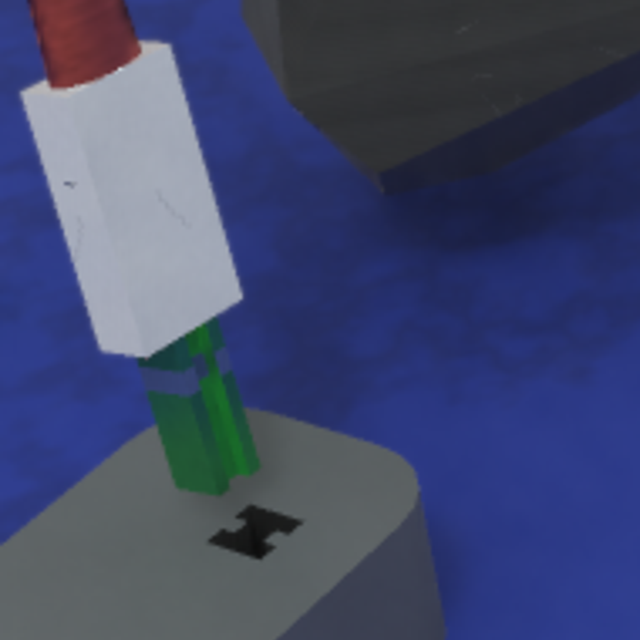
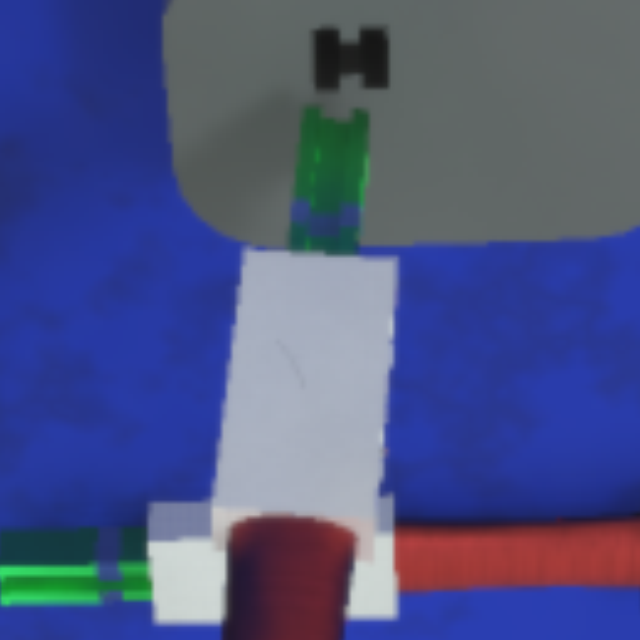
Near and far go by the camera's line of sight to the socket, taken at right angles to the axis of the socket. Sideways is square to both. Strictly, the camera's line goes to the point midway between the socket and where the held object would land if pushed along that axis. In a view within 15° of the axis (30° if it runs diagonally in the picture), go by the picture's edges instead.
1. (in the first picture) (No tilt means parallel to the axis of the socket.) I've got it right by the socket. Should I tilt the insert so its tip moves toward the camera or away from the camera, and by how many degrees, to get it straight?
Tip away from the camera, 11°
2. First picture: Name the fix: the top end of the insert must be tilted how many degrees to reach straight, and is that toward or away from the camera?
11 degrees toward the camera
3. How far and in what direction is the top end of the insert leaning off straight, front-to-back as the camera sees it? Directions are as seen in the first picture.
11° away from the camera
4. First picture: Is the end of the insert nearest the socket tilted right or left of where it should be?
right
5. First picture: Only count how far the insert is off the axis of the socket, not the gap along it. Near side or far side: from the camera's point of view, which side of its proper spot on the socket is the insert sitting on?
Far side
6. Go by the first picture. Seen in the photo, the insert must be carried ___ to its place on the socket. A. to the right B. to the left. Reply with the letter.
A
